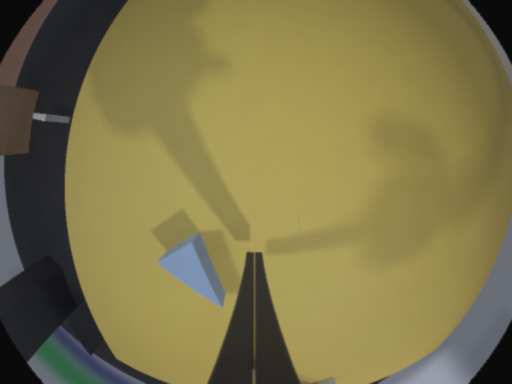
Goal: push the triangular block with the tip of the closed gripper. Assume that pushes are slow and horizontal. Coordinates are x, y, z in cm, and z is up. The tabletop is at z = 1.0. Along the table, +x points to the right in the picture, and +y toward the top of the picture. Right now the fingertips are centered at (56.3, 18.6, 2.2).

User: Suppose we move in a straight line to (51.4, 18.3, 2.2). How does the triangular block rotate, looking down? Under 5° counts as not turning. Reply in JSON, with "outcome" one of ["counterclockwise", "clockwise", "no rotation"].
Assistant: {"outcome": "counterclockwise"}

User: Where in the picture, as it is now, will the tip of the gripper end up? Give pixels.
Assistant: (178, 259)
